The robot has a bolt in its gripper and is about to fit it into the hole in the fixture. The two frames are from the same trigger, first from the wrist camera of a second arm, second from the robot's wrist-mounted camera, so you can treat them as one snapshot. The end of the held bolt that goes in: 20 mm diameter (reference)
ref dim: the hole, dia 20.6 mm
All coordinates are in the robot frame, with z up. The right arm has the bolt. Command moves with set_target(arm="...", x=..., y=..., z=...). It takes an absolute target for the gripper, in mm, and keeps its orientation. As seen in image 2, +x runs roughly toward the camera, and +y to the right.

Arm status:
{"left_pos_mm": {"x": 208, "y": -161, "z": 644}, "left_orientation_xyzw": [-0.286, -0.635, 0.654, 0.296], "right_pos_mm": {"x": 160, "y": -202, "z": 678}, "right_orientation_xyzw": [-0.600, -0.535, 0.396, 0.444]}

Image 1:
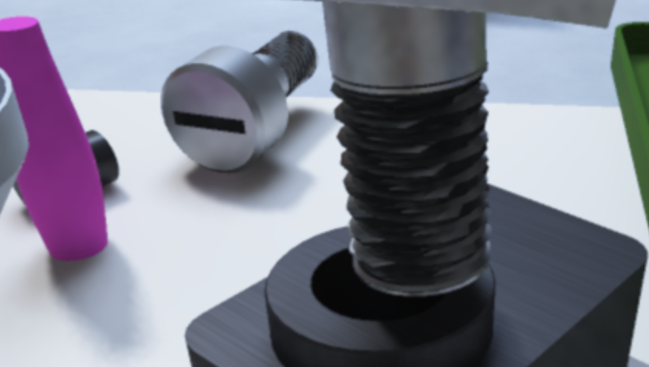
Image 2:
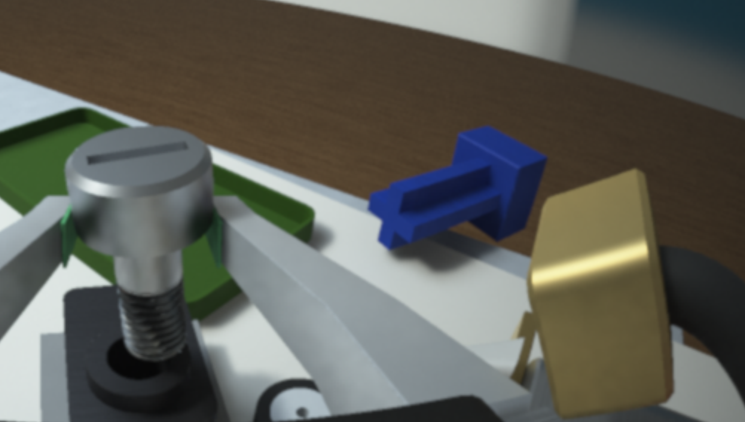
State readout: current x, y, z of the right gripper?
{"x": 160, "y": -202, "z": 678}

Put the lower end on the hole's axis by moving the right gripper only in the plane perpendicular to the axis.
set_target(arm="right", x=163, y=-208, z=678)

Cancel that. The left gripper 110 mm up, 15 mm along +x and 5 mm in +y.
set_target(arm="left", x=223, y=-156, z=754)

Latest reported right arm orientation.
[-0.600, -0.535, 0.396, 0.444]
